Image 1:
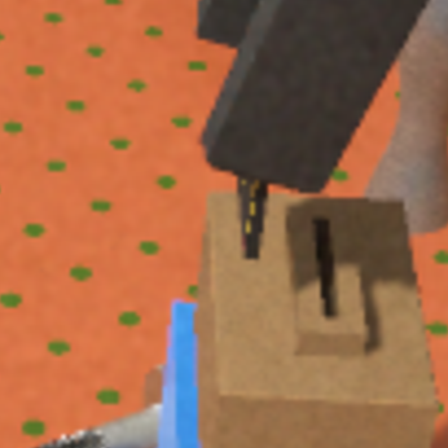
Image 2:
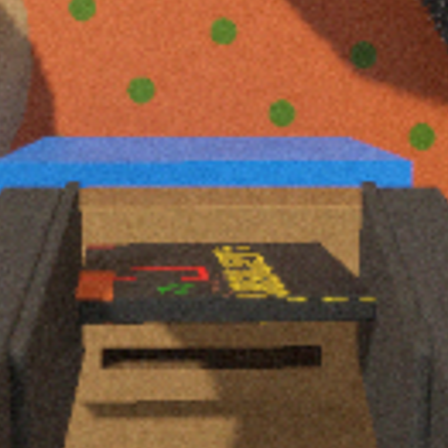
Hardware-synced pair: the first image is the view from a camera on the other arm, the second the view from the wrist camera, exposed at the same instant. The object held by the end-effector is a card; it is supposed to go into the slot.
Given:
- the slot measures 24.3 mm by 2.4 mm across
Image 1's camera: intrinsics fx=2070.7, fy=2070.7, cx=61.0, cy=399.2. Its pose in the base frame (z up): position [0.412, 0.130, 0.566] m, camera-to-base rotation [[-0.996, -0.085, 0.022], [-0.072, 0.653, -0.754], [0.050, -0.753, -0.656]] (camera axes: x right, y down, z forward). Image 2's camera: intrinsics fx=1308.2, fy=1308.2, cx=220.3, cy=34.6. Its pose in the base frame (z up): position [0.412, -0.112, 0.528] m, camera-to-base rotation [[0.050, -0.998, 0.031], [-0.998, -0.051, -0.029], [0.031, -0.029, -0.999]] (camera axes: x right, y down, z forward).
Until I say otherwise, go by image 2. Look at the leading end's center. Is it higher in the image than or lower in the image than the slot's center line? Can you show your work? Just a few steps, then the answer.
Leading end at x=203, y=252, slot at x=211, y=357
Gap along the axis ≈ 9.6 mm
Pushed straight in, it lands at x=202, y=240
Its miss has a component of 116.9 px up in the image
Scale that way ≈ 9.07 px/mm
Offset = 116.9 / 9.07 = 12.9 mm
Answer: higher
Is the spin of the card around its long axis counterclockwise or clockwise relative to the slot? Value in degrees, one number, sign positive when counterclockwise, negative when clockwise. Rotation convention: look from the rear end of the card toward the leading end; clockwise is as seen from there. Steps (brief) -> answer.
Across its leading end, its midline runs from x=87, y=254 to x=318, y=251
Matched to the slot, that would run from x=87, y=254 to x=318, y=251
So it's rolled about 0°
Answer: 0
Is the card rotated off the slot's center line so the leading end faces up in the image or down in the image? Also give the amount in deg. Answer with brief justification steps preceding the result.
Leading end at x=203, y=252
30 mm back along its center line: x=225, y=305
If it were straight, that would be at x=210, y=303
The difference has a component of 1.8 px down in the image
At about 12.45 px/mm, that's 1.8 / 12.45 = 0.1 mm
Its rear end leans asin(0.1 / 30) = 0° that way
Answer: 0°
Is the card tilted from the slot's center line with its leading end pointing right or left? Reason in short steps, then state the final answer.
Leading end at x=203, y=252
30 mm back along its center line: x=225, y=305
If it were straight, that would be at x=210, y=303
The difference has a component of 15.4 px right
At about 12.38 px/mm, that's 15.4 / 12.38 = 1.2 mm
Its rear end leans asin(1.2 / 30) = 2° that way, so its leading end points left
Answer: left
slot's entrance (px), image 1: x=326, y=266
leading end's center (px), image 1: x=246, y=213
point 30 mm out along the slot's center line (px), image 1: x=355, y=94
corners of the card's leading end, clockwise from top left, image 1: x=235, y=168, x=249, y=168, x=258, y=261, x=243, y=260
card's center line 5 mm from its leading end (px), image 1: x=250, y=183
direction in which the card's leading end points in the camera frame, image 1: [-0.06, 0.78, 0.62]
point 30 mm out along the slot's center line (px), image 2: x=219, y=432
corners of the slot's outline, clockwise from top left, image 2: x=101, y=347, x=321, y=346, x=321, y=368, x=101, y=369
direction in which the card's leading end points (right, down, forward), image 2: [-0.07, 0.02, 1.00]
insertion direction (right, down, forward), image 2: [-0.03, 0.03, 1.00]
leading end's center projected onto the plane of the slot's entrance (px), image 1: x=239, y=266
